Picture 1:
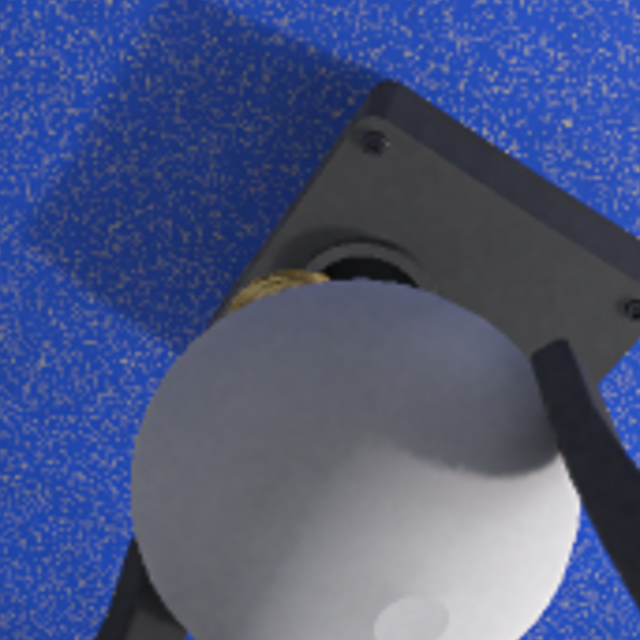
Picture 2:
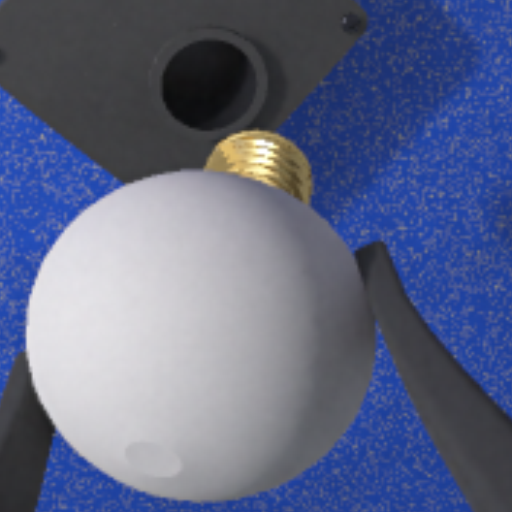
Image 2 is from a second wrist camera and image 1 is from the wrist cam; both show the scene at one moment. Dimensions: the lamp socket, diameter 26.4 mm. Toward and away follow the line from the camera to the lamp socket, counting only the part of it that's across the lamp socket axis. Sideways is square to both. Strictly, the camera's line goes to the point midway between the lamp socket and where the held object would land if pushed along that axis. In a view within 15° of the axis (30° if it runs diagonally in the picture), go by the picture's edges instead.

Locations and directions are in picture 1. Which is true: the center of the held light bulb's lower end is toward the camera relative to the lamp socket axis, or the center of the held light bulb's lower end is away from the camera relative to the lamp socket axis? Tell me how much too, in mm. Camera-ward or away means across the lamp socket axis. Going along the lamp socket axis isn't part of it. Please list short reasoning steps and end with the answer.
Picture 1: leading end at [289, 328], lamp socket at [365, 308]
Picture 2: leading end at [260, 174], lamp socket at [209, 85]
Let g be the gap along the axis, d the offset away from picture 1's camera, and s the offset to the right in picture 1
s ≈ -13.1 mm
In picture 1 it looks 8.0 mm out along the axis: 0.51 g + 0.86 d + 0.05 s = 8.0
In picture 2 it looks 24.9 mm out along the axis: 0.34 g - 0.61 d - 0.71 s = 24.9
Solving: g = 31.0 mm, d = -8.3 mm
So: toward, 8.3 mm
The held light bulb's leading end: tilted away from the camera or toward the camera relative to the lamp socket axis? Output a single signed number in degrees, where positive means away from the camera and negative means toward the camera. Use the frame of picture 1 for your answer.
14
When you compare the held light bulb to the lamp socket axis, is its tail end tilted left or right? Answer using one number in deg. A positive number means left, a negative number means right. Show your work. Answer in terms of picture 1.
Leading end at [289, 328]
50 mm back along its center line: [339, 456]
If it were straight, that would be at [219, 490]
The difference has a component of 101.5 px right
At about 6.96 px/mm, that's 101.5 / 6.96 = 14.6 mm
Its tail end leans asin(14.6 / 50) = 17° that way, so its leading end points left
So: -17
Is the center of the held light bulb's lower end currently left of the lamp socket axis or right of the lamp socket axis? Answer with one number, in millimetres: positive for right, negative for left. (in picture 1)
-13.1
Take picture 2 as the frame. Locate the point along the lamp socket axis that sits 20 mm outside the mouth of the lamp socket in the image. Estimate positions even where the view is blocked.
[220, 110]
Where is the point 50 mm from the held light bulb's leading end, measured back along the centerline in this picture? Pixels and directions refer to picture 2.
[214, 301]
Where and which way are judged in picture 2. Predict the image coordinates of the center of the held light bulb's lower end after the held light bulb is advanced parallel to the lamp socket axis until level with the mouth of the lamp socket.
[238, 128]
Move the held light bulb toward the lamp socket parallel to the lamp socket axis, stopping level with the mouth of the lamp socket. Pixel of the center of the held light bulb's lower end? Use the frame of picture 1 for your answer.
[319, 258]
